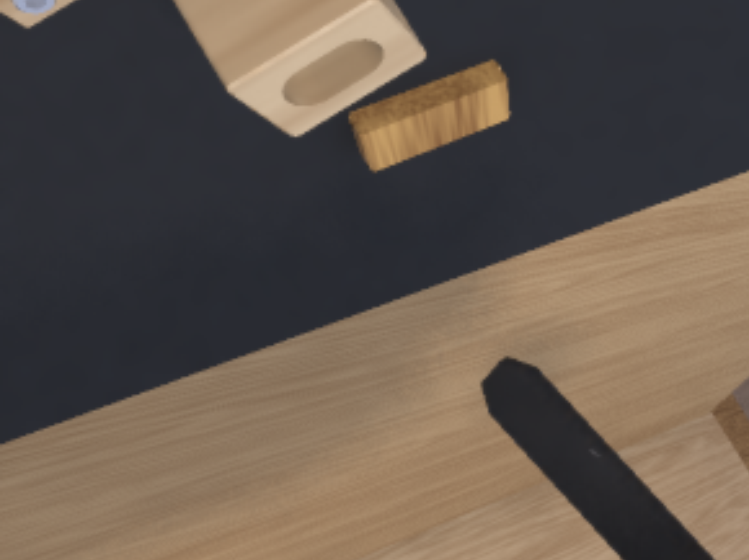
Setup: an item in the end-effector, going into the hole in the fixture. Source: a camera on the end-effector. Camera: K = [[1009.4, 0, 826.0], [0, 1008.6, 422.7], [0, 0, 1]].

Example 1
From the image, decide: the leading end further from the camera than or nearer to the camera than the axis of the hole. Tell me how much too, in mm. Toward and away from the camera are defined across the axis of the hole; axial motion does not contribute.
Further, 22.5 mm
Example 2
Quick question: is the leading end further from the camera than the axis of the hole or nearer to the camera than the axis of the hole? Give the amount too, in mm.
Further, 22.5 mm
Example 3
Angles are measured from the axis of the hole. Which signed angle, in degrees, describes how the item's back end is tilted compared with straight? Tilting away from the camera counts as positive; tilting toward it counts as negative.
-2.4°
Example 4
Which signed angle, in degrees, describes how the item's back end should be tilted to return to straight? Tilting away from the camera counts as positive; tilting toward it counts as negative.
+2.4°
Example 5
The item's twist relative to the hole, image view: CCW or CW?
CCW
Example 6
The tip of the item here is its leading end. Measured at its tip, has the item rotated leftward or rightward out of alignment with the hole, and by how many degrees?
Leftward, 10.7°
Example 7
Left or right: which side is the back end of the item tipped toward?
Right
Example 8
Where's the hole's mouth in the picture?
x=333, y=73
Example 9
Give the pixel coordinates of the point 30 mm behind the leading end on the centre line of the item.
x=634, y=522
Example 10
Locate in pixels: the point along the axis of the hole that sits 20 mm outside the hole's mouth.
x=411, y=201
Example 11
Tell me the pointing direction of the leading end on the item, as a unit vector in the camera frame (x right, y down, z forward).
[-0.69, -0.72, 0.09]
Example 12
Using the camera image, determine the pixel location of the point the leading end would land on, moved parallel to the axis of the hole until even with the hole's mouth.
x=368, y=162
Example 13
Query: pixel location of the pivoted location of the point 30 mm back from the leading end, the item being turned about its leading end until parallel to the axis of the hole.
x=602, y=547
